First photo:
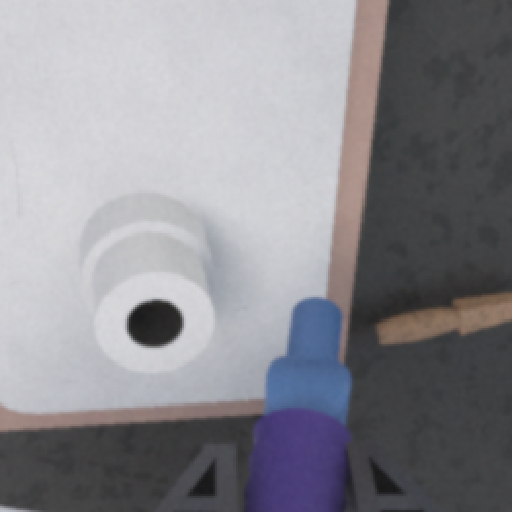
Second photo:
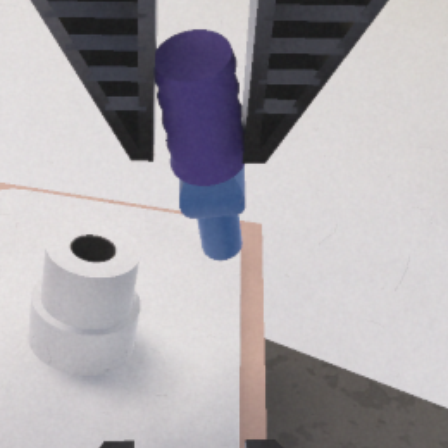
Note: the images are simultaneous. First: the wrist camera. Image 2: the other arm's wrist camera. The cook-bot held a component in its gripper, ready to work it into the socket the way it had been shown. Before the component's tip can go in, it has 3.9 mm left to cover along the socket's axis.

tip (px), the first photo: (317, 314)
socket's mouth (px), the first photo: (155, 324)
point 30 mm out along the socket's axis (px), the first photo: (173, 436)
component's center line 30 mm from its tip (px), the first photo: (299, 458)
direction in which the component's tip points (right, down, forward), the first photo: [0.15, -0.75, 0.65]
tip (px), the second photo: (222, 245)
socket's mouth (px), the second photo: (93, 248)
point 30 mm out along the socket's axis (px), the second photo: (110, 124)
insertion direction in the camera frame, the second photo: [-0.13, 0.75, 0.65]
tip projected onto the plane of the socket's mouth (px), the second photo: (218, 260)
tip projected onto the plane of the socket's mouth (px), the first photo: (312, 302)
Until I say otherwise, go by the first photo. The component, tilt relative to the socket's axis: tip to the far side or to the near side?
near side
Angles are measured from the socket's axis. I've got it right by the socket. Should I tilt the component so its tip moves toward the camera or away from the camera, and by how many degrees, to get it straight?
Tip away from the camera, 10.0°
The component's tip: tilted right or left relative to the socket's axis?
right
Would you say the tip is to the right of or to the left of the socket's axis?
right
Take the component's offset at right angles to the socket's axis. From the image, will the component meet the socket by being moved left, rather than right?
Yes
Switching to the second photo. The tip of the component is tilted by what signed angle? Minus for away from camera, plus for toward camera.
-15.5°
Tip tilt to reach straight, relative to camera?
15.5° toward the camera.
